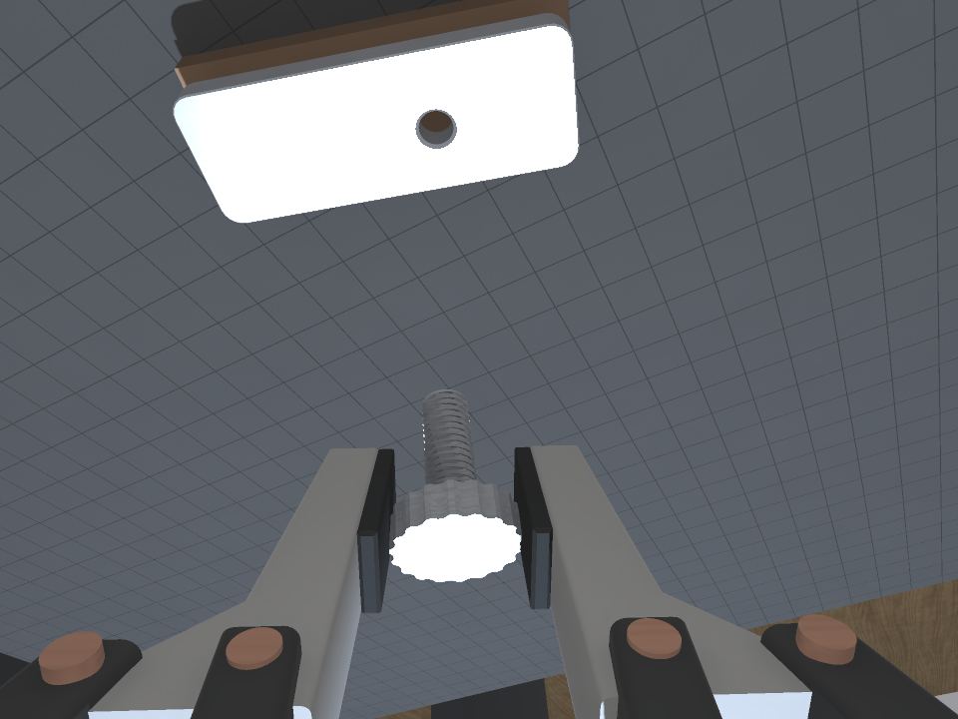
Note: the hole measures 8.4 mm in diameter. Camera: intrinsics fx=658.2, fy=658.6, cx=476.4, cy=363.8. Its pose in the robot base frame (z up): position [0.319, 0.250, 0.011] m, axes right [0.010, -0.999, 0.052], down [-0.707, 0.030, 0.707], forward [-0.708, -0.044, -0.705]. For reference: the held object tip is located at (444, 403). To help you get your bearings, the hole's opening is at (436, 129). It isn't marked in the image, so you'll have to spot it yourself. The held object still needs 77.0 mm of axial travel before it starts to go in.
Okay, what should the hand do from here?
Tilt the held object's tail end 3° to the left, pivoting on its tip. Shift the held object 12.5 mm toward the viewer. Then slide it straight in.
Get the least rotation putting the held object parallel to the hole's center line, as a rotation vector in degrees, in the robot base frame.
[-3, 0, 0]
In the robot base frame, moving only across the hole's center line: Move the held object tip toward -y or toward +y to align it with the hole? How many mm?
+y, 0.3 mm
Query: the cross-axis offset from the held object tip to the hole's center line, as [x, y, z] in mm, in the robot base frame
[12.5, 0.3, 0.0]
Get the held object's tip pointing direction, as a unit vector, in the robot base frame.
[0.01, 0.05, -1.00]
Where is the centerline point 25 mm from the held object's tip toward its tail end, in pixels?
(455, 532)
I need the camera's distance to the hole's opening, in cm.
16.9 cm
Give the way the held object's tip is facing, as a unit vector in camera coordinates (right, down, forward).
[-0.10, -0.71, 0.70]
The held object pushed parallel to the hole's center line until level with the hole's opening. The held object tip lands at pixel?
(439, 176)
